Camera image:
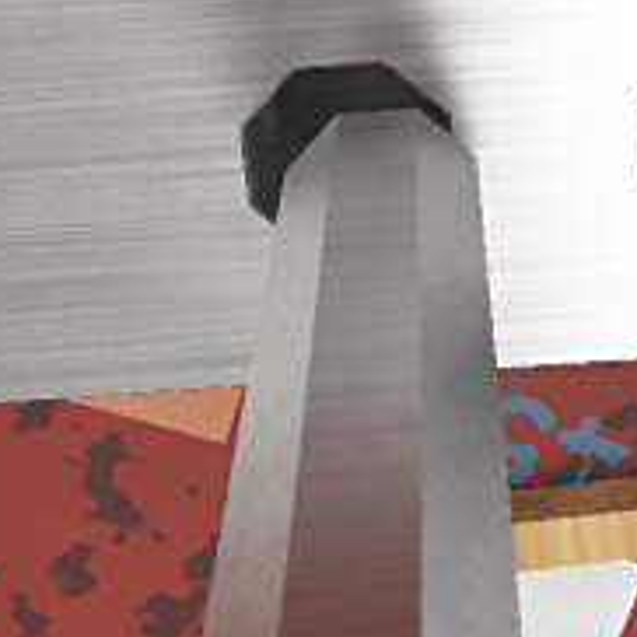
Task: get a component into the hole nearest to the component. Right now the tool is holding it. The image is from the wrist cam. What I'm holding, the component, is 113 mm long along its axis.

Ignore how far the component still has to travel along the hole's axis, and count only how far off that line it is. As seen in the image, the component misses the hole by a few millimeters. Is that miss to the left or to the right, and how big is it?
To the right, 4.6 mm
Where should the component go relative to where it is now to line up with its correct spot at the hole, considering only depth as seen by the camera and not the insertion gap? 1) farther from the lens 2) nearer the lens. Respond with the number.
2
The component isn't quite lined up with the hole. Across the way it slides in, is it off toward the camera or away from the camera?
away
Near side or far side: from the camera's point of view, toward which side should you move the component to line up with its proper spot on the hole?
Near side
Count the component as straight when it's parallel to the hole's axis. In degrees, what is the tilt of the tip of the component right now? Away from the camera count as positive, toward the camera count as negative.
+6°
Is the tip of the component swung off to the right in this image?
No.
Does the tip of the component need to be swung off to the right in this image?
Yes.
